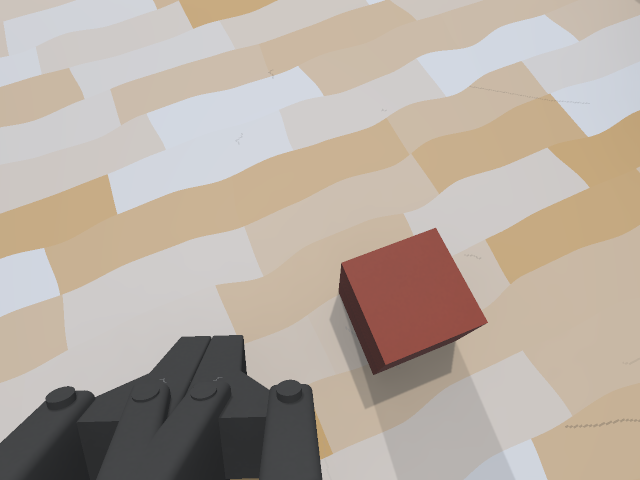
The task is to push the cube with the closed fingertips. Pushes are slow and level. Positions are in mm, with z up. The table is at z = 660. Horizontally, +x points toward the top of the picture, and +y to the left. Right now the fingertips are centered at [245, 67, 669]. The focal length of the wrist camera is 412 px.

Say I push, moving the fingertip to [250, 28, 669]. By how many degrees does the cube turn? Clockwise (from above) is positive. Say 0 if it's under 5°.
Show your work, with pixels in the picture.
The push goes from [214, 360] to [375, 340].
In the picture, it goes mostly right.
The center of mass is at [403, 305]. Projected to the push's height, it's at [400, 308].
The push's line passes below the center of mass.
Pushing right, below the center of mass, turns it counterclockwise.
Answer: -45
